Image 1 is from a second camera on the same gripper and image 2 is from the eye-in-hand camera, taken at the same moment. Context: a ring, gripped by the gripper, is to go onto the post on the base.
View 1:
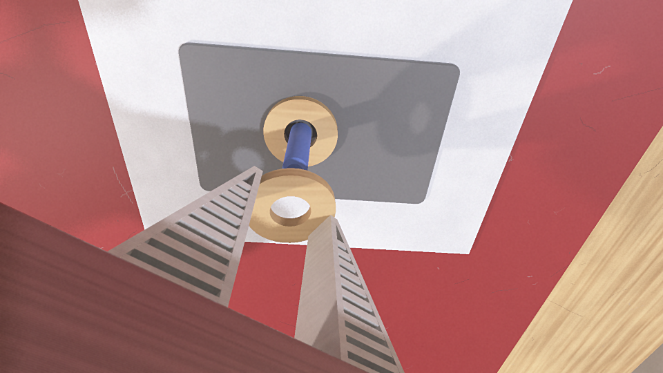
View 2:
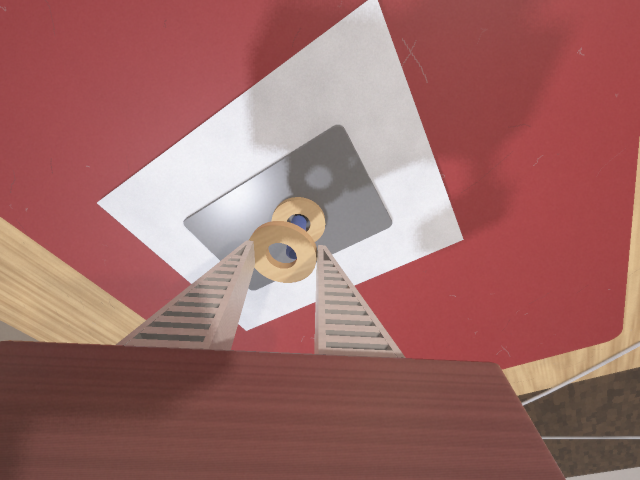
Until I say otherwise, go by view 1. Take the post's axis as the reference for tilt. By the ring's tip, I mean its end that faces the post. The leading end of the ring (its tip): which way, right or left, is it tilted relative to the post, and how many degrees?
Left, 7°

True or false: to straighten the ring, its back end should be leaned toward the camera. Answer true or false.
true

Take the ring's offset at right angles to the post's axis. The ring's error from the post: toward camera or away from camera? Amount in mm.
Away from camera, 10.4 mm.

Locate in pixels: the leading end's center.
(290, 203)

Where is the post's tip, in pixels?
(294, 170)

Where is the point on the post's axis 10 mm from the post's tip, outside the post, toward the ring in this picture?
(292, 184)

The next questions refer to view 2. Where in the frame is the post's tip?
(294, 254)

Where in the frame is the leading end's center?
(283, 250)

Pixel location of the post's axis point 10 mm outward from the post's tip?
(293, 265)

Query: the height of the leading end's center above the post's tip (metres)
0.0091

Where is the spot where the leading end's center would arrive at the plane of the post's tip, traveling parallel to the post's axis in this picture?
(285, 241)

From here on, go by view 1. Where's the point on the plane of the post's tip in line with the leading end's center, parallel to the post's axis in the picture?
(292, 191)
